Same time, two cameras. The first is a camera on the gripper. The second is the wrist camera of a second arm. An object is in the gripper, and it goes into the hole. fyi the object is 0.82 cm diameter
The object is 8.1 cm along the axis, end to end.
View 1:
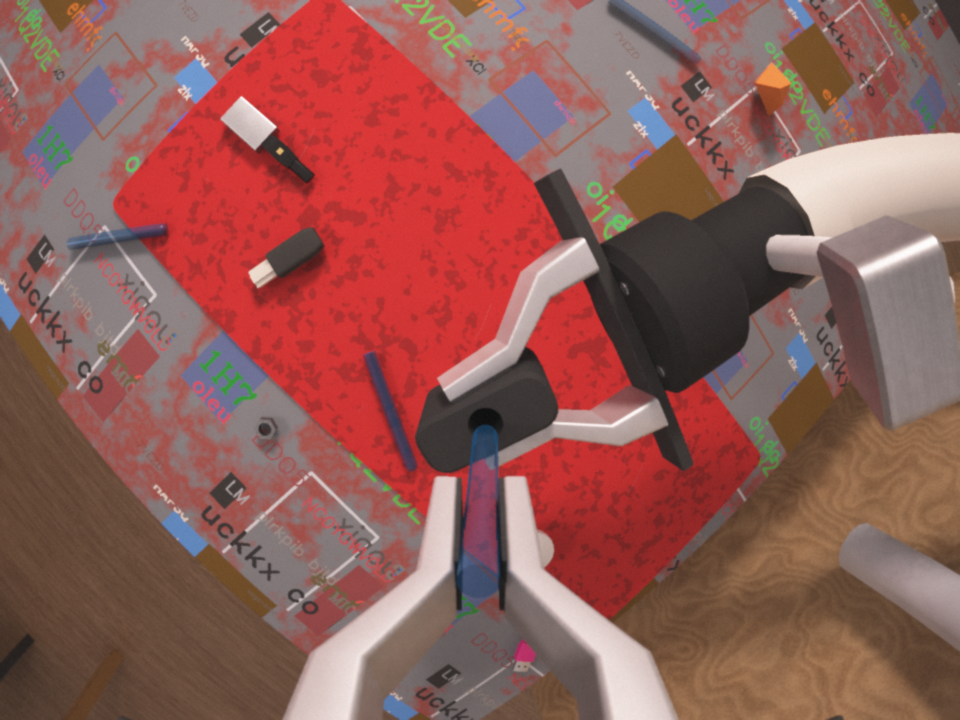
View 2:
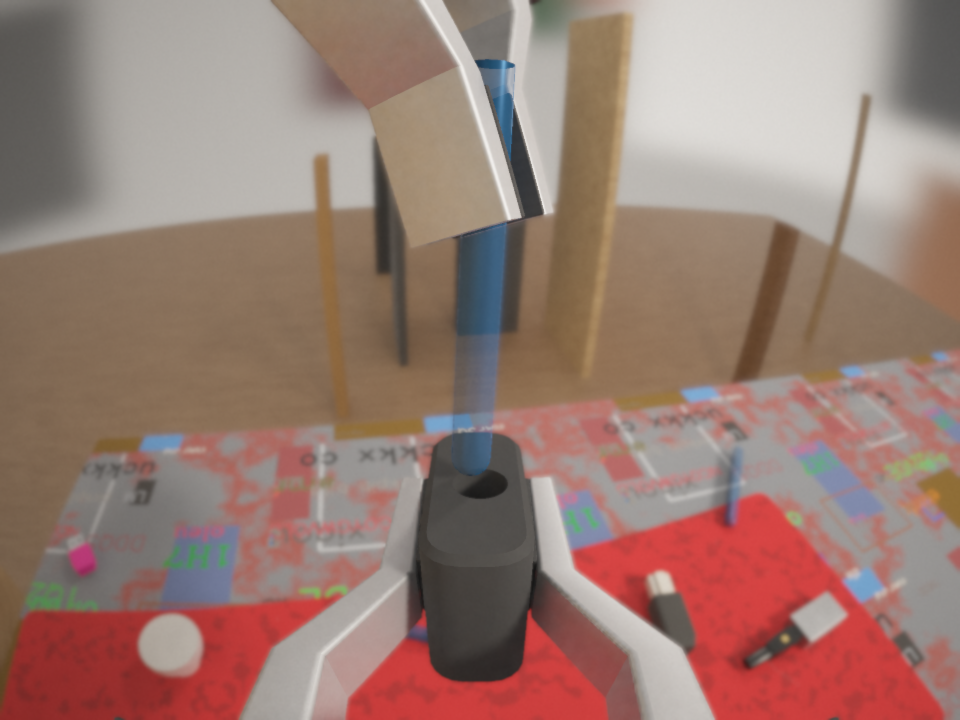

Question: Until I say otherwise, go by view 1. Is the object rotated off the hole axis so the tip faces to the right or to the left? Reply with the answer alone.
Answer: right
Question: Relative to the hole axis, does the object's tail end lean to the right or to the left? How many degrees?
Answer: 2° left
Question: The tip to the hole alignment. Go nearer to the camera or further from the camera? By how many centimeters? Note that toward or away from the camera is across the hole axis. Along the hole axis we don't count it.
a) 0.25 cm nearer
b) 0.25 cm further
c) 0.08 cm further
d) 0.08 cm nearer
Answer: a
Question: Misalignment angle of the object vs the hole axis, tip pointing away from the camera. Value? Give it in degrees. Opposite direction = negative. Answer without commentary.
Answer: 3
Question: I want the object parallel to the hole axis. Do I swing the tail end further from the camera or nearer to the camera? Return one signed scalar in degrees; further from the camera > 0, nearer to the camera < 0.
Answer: 3
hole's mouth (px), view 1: [485, 424]
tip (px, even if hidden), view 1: [485, 433]
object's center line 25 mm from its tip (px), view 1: [484, 463]
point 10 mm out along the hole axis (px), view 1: [485, 436]
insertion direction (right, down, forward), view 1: [0.01, -0.25, 0.97]
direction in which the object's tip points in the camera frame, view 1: [0.03, -0.21, 0.98]
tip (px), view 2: [469, 472]
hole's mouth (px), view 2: [480, 483]
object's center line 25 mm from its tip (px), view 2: [476, 363]
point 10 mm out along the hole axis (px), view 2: [480, 442]
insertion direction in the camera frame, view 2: [0.00, 0.94, 0.33]
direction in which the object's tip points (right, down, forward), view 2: [-0.05, 0.94, 0.33]
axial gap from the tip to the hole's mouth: 0.20 cm
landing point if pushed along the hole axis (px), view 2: [470, 480]
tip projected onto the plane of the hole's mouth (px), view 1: [485, 431]
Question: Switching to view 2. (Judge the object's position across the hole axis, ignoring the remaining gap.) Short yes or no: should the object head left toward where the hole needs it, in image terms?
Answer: No
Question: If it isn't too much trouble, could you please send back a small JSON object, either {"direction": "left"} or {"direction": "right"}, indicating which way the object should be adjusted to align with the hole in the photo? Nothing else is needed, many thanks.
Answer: {"direction": "right"}
